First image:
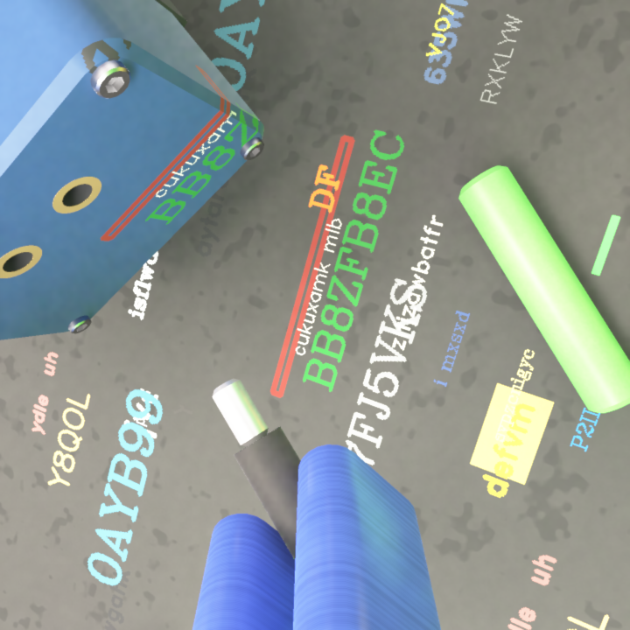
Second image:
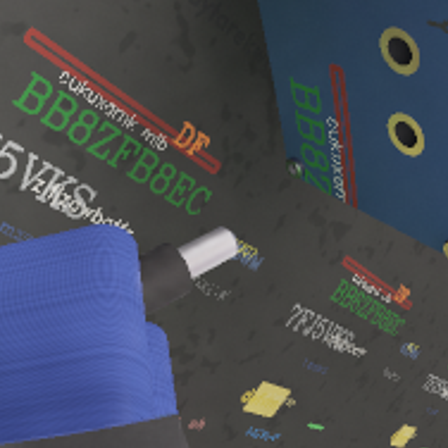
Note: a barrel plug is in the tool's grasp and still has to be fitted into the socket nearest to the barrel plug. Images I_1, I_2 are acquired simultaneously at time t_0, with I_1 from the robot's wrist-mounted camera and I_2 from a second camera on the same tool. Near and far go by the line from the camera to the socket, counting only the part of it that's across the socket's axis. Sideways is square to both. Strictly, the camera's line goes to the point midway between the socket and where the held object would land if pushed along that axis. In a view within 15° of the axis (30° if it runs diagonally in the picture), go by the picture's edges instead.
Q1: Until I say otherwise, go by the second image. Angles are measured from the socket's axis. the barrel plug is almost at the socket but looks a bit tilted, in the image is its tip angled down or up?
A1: its tip is angled down.
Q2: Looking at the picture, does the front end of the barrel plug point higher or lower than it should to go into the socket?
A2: lower
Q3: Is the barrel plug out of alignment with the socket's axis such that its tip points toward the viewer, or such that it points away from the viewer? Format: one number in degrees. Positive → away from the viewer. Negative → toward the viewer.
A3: 5
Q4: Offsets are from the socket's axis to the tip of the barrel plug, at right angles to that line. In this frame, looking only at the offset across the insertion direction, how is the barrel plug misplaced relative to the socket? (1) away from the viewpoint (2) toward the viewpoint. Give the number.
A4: 1
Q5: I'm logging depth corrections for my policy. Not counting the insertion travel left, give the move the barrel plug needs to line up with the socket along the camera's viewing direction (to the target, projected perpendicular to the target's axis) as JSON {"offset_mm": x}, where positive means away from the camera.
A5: {"offset_mm": -1.9}
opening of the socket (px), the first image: (77, 195)
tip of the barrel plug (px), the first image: (224, 384)
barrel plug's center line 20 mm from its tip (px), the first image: (284, 487)
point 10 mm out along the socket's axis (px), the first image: (109, 238)
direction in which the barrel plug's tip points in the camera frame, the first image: [-0.52, -0.84, 0.12]
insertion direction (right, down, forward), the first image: [-0.61, -0.78, 0.15]
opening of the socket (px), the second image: (405, 134)
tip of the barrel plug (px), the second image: (230, 239)
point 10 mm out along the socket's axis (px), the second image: (373, 159)
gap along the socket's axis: 41.8 mm
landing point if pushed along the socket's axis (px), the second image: (391, 125)
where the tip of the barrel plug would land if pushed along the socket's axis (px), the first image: (88, 201)
